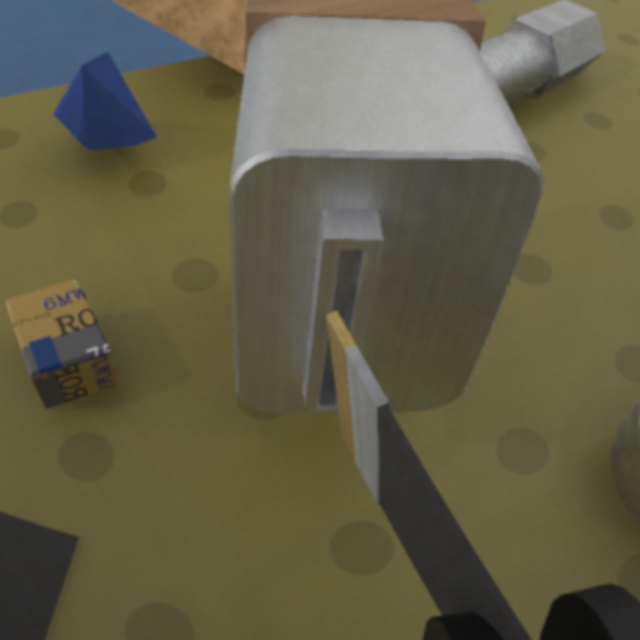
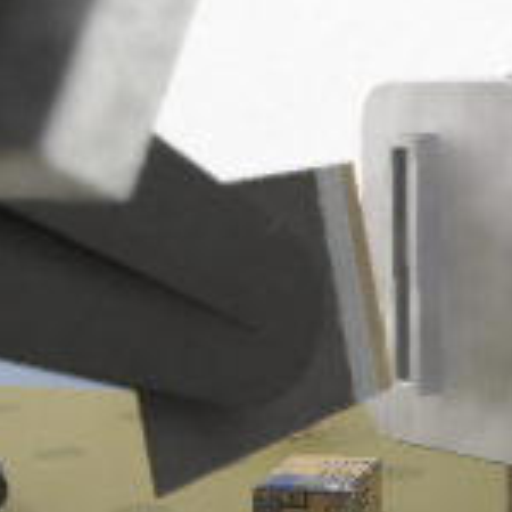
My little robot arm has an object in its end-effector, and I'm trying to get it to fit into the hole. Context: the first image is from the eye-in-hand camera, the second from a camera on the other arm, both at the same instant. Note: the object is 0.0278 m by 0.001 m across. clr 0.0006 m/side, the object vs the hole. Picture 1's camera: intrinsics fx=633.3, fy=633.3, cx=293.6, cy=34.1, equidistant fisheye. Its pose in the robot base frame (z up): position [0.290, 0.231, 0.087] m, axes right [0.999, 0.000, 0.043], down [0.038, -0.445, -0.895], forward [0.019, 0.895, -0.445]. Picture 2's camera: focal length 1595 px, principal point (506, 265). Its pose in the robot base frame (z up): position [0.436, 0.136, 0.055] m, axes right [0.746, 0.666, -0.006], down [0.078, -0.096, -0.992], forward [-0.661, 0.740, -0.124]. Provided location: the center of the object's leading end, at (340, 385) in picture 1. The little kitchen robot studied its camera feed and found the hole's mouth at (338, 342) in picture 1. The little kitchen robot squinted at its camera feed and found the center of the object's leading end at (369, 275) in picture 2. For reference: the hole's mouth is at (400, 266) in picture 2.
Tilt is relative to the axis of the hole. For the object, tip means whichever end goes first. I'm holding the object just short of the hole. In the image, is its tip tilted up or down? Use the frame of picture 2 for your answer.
Up
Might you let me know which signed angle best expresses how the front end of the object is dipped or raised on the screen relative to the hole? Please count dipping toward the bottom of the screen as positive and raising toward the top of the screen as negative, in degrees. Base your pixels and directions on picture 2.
-4°
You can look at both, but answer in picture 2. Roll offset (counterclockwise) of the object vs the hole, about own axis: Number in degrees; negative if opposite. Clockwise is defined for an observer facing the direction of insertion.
9
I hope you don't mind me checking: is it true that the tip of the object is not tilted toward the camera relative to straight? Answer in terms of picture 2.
Yes
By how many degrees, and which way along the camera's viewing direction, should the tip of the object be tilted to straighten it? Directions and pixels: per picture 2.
21° toward the camera
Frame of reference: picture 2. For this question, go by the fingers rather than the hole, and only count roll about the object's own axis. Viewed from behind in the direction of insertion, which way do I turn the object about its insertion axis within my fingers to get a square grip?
Clockwise
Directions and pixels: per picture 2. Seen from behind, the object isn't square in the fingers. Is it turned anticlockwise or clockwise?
anticlockwise
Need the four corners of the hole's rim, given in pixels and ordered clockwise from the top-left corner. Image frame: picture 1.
(340, 252), (363, 252), (336, 407), (318, 407)
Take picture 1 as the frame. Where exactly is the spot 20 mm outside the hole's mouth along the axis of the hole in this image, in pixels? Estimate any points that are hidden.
(348, 513)
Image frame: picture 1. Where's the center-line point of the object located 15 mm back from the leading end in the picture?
(406, 506)
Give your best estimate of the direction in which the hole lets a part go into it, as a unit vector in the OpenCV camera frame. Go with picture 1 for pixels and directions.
[0.00, -0.45, 0.90]
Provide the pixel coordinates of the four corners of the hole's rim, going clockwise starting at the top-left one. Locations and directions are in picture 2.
(393, 148), (405, 149), (408, 383), (396, 381)
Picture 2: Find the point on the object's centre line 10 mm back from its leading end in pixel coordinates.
(331, 287)
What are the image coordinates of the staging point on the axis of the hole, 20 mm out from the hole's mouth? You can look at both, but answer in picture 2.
(275, 283)
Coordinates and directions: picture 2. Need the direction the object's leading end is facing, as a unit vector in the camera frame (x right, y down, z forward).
[0.35, -0.13, 0.93]
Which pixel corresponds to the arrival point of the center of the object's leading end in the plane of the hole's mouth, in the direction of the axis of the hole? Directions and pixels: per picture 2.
(401, 270)
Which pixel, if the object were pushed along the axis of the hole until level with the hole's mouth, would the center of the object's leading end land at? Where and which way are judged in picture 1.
(337, 345)
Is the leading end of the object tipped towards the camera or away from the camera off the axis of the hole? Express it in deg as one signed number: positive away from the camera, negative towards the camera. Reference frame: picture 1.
-4
